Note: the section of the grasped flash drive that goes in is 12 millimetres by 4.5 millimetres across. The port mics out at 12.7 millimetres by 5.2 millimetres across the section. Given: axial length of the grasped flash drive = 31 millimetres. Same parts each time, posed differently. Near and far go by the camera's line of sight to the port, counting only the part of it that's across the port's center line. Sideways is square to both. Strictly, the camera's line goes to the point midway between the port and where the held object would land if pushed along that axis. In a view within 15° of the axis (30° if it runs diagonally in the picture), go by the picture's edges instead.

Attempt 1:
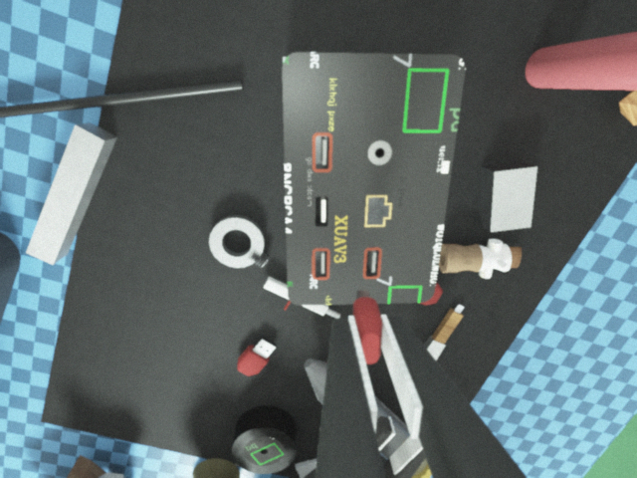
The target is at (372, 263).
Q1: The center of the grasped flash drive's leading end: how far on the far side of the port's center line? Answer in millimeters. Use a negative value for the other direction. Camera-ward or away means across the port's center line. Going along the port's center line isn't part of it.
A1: +5.1
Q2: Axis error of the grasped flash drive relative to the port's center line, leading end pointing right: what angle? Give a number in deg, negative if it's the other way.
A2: +3
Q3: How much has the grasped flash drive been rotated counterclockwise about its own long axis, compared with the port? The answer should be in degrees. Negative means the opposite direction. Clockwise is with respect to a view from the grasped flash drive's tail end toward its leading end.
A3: 0
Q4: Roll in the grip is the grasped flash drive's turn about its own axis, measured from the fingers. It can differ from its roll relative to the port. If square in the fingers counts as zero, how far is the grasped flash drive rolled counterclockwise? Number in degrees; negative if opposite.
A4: 0
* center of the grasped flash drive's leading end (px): (361, 303)

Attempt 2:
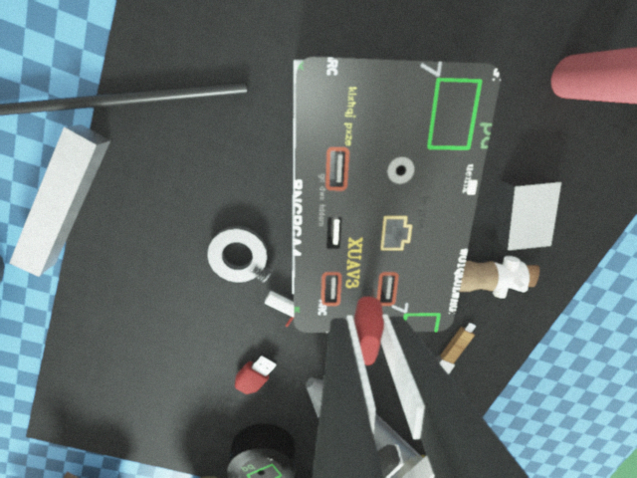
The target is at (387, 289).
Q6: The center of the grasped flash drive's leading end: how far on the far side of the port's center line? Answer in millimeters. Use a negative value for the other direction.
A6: +0.1
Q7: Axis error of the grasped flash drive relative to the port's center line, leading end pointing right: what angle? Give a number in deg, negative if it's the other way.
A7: +7
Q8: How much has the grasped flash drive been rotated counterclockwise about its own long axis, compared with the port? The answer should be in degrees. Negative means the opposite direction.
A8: -6
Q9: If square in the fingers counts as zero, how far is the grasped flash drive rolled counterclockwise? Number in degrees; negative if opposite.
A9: -8
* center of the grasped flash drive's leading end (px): (365, 300)

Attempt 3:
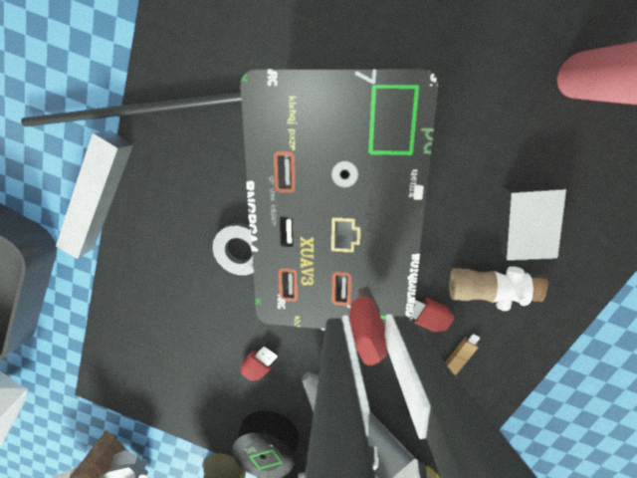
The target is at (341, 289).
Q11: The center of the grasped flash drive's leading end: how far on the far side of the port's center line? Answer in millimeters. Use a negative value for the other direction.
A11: 0.0
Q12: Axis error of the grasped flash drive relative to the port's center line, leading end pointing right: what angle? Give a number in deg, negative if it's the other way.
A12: 0
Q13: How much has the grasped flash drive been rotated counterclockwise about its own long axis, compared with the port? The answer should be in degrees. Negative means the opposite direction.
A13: +26
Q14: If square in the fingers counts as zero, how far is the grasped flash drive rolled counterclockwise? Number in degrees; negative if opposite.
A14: +26
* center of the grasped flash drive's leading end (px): (369, 299)

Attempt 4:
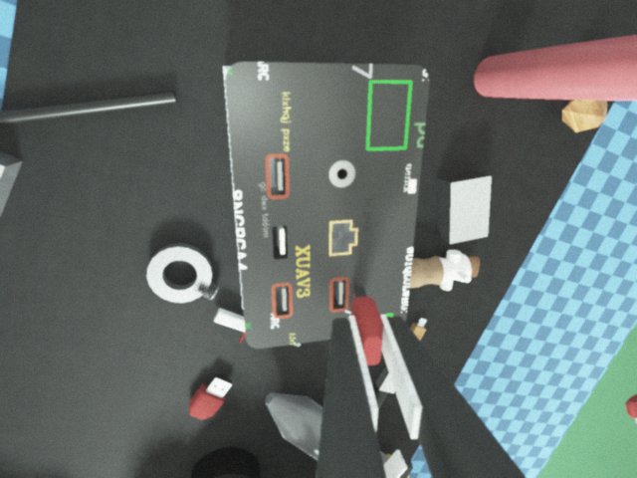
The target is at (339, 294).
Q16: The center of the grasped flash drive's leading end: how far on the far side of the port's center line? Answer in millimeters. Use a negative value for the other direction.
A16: +5.4
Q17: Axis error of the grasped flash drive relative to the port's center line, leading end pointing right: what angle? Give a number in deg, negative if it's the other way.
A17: +8
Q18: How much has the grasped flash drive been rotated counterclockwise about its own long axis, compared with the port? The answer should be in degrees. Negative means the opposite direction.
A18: 0
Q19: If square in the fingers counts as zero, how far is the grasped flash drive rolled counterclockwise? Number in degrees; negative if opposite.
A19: 0
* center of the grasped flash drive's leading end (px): (357, 300)

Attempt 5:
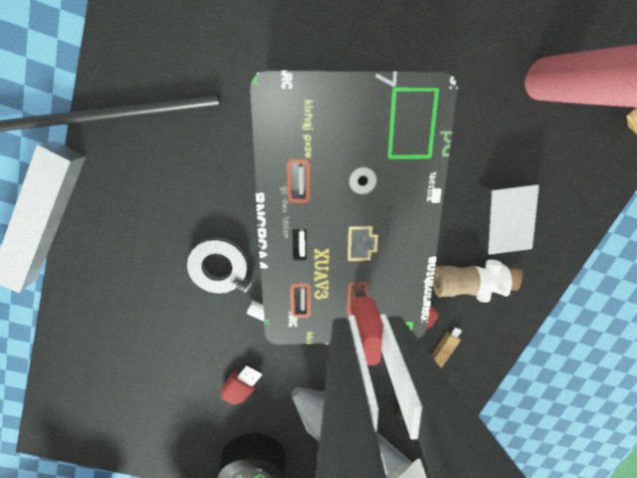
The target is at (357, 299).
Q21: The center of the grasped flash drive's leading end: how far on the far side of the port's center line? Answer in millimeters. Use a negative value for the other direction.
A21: 0.0
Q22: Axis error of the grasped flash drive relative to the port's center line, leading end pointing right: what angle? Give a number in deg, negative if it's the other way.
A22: 0
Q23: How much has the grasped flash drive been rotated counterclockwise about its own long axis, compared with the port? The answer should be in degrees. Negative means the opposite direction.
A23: 0
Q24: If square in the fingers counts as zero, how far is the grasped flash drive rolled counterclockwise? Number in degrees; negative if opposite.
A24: 0
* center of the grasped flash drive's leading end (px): (357, 300)

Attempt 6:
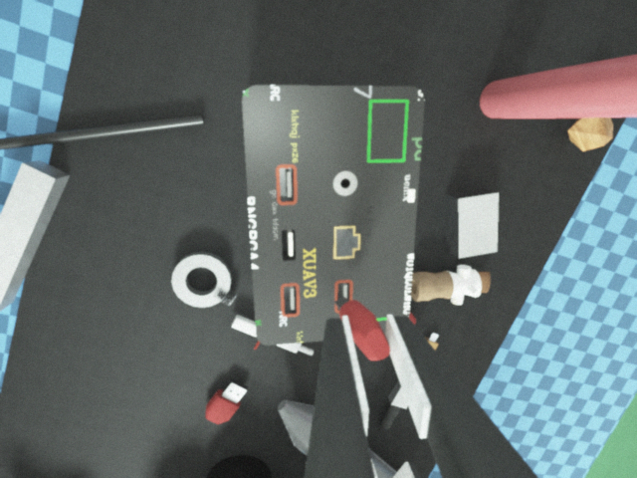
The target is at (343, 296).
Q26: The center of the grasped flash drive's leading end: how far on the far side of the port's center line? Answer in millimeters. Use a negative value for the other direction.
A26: +0.5
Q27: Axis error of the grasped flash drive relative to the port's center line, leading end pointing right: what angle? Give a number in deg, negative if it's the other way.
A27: -10
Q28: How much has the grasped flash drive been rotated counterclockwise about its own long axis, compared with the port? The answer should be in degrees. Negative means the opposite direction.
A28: +26
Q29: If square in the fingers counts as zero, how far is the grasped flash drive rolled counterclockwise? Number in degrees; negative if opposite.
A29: +27
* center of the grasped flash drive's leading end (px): (345, 310)

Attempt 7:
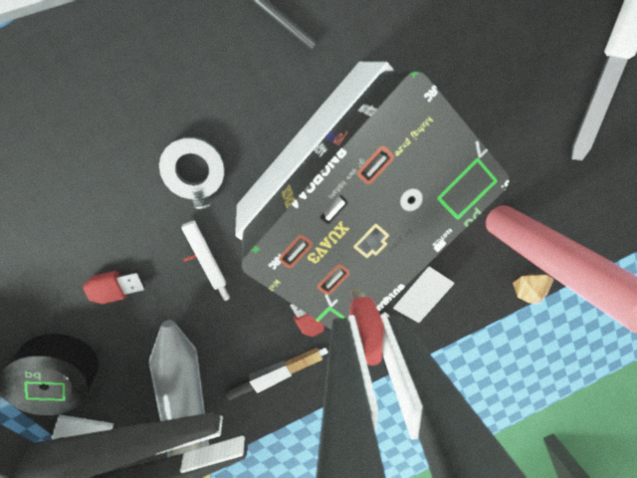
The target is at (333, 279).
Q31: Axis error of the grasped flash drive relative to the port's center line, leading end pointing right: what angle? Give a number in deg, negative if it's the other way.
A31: +3
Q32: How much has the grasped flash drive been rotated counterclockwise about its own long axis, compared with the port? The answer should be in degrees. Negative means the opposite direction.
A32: +42
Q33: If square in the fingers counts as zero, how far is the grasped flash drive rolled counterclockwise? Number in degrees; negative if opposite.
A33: 0
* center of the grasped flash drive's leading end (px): (355, 300)

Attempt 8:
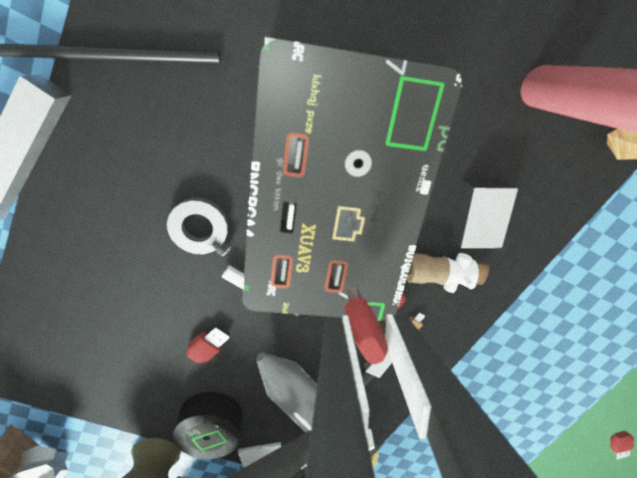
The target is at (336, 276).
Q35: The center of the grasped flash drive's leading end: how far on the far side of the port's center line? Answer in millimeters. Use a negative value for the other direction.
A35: +6.6
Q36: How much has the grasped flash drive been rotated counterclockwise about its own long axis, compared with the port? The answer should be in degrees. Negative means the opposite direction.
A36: +36
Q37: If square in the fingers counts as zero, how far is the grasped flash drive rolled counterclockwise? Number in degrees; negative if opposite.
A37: +28
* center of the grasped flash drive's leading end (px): (357, 300)
